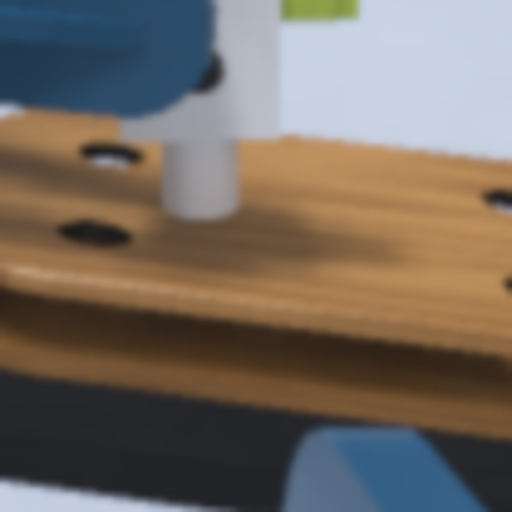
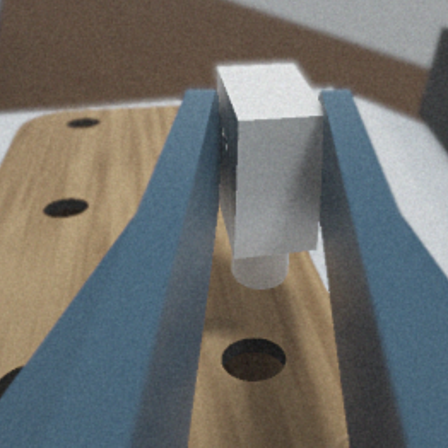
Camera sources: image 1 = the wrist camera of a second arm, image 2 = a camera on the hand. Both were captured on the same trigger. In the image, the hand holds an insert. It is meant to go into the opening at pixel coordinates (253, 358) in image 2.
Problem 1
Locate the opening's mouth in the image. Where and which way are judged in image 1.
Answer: (94, 233)

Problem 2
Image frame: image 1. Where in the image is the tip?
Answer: (201, 206)

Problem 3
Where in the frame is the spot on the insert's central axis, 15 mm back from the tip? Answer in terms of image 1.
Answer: (199, 95)

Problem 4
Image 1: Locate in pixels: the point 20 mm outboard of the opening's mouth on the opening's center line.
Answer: (111, 89)

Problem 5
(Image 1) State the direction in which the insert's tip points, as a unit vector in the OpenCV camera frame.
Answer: [0.07, 0.93, 0.37]

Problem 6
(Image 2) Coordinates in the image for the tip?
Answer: (259, 270)

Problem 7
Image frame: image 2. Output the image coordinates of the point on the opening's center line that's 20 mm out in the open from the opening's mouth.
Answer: (254, 242)

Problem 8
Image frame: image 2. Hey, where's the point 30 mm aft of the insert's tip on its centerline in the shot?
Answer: (267, 117)

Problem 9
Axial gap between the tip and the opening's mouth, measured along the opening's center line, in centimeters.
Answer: 0.69 cm

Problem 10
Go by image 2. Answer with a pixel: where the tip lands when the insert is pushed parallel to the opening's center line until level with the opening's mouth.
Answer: (259, 305)

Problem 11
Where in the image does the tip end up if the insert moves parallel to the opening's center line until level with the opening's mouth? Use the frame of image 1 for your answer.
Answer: (194, 255)

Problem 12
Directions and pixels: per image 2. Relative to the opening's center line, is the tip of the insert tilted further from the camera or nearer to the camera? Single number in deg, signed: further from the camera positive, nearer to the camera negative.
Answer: 8

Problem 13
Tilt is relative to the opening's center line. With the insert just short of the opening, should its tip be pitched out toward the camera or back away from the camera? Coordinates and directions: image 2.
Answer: Out toward the camera

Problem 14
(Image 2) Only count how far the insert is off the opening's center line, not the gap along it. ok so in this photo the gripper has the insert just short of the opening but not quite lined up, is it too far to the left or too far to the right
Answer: too far to the right

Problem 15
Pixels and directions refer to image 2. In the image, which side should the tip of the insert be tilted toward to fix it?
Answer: Right

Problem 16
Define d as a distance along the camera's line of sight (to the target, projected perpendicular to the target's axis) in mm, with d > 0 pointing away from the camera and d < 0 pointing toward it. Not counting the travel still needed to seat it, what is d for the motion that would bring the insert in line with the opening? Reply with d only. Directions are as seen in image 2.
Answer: -13.9

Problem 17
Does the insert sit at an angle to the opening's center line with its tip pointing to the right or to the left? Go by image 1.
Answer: right
